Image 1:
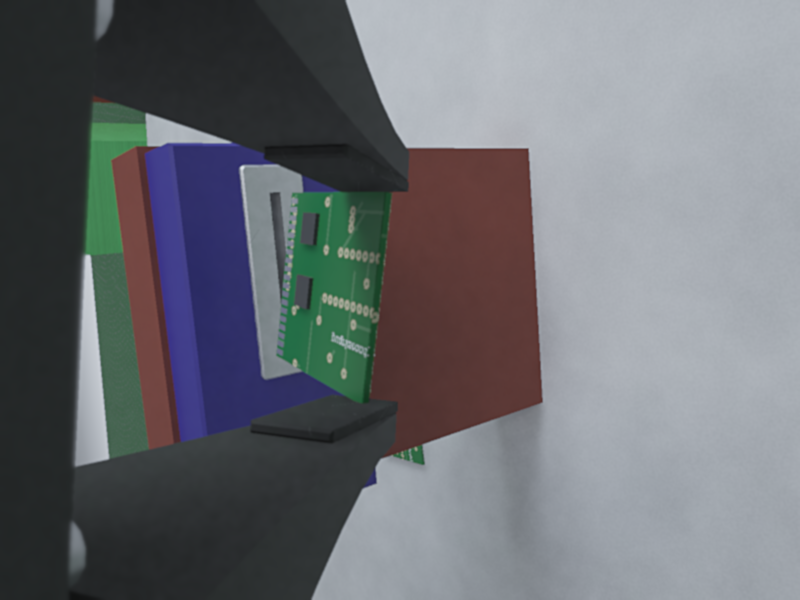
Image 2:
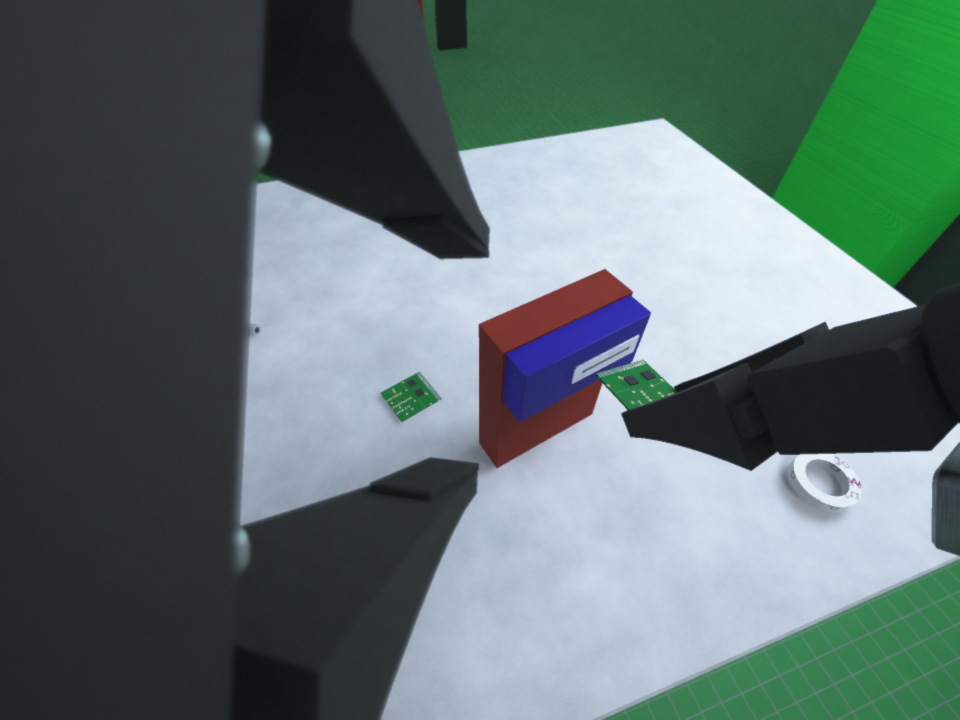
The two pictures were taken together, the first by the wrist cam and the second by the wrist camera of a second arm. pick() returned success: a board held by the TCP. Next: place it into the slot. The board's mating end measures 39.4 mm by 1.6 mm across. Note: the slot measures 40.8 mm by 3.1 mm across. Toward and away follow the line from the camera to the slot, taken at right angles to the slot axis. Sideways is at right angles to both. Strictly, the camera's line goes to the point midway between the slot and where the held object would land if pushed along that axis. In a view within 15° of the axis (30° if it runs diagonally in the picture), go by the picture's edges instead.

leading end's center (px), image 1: x=286, y=275
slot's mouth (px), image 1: x=282, y=271
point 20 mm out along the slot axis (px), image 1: x=321, y=272
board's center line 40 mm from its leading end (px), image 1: x=369, y=298
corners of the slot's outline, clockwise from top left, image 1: x=269, y=192, x=280, y=191, x=295, y=347, x=285, y=349
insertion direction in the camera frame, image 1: [-0.59, -0.05, 0.80]
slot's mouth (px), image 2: x=606, y=359
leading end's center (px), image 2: x=619, y=367
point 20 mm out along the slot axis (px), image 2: x=627, y=380
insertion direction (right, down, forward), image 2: [-0.52, -0.66, 0.55]
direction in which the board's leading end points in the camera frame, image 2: [-0.45, -0.63, 0.63]
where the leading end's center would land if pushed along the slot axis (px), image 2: x=607, y=355
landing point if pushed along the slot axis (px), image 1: x=266, y=274
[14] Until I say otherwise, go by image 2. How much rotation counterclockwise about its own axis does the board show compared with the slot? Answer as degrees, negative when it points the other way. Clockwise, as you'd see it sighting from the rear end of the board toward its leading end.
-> -10
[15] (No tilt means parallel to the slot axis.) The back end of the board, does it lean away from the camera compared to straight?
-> No
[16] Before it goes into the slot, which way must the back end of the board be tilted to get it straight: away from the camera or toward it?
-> The back end must be tilted 6° away from the camera.
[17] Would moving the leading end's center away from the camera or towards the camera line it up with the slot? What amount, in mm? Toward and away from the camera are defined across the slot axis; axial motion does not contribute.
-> away, 3.9 mm
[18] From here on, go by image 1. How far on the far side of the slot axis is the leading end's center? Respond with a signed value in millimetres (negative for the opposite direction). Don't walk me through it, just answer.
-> -4.7
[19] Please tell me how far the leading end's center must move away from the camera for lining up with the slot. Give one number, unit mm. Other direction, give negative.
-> 4.7
